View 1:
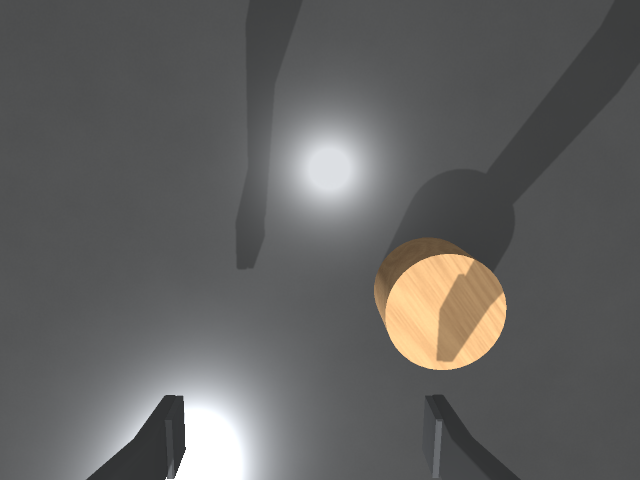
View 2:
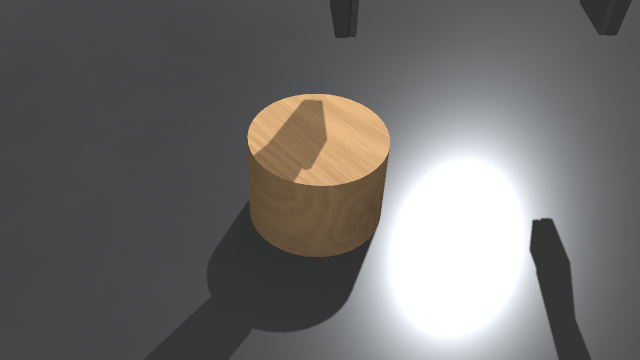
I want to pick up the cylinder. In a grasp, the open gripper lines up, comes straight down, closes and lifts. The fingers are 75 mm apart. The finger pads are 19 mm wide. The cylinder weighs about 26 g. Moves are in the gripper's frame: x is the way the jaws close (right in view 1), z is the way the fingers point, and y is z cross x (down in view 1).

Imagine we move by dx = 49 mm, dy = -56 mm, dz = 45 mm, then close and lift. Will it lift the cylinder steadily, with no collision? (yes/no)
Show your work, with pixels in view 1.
Open fingertips: (337, 223) and (530, 224)
Their height above the table: 7 mm
Way in: clear.
The fingers overlap it by 23 mm from their tips.
They meet a corner or a slope.
That's too steep for friction to hold.
Answer: no
